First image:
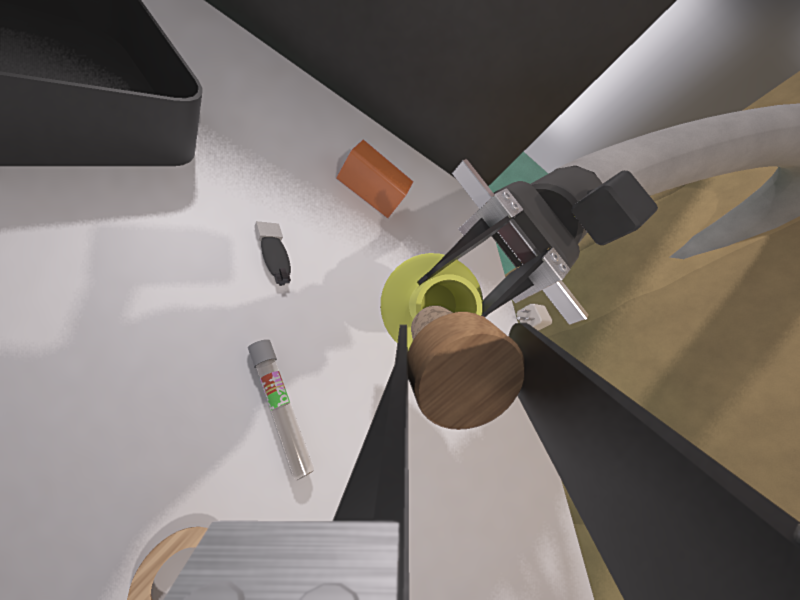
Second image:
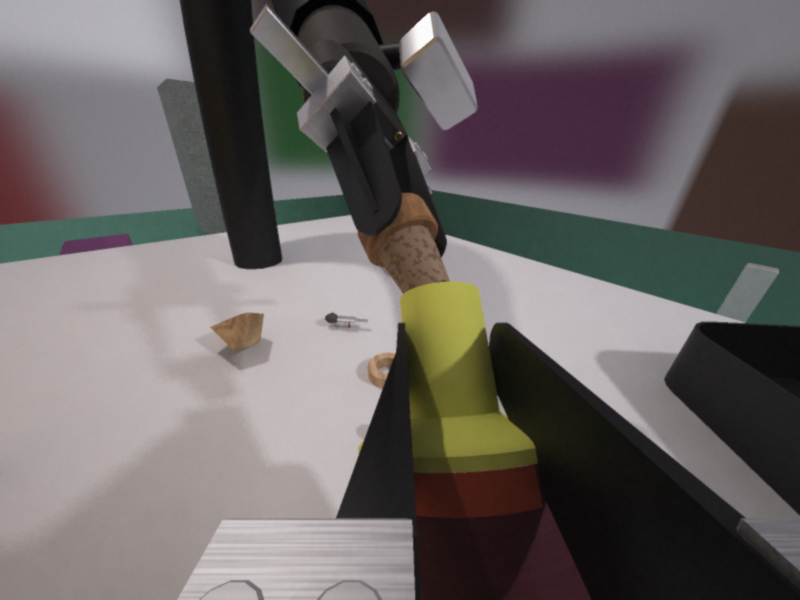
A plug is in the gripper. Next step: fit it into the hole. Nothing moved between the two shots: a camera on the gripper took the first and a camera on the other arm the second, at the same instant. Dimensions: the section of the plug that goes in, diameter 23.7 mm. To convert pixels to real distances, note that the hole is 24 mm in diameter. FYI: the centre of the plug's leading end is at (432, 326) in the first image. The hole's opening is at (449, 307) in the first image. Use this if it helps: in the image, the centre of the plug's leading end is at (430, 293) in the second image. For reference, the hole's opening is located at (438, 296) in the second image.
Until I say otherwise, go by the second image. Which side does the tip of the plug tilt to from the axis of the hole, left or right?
Right
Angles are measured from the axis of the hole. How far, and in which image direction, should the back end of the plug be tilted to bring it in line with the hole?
20° to the right
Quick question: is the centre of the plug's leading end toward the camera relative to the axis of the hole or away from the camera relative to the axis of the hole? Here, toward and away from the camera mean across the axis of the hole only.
Away
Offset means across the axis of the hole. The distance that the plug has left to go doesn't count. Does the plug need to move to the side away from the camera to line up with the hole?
No
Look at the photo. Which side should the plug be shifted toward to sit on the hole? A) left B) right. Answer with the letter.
B
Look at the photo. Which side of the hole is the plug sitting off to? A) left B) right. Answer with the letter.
A
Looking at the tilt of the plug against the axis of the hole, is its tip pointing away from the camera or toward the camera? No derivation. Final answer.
Toward
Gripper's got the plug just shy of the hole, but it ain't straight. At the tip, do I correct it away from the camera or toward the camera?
Away
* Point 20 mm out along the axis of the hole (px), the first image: (460, 309)
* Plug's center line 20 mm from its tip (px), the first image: (449, 350)
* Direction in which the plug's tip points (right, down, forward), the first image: [-0.18, -0.32, 0.93]
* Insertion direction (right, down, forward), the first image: [-0.04, -0.01, 1.00]
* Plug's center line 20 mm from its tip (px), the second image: (409, 254)
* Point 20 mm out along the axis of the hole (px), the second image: (432, 247)
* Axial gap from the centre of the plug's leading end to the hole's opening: 5.1 mm
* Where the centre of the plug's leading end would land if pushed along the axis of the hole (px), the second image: (431, 305)
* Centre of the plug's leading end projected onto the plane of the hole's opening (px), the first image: (430, 325)
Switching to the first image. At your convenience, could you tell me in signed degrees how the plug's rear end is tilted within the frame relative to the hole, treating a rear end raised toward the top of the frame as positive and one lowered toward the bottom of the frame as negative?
-18°
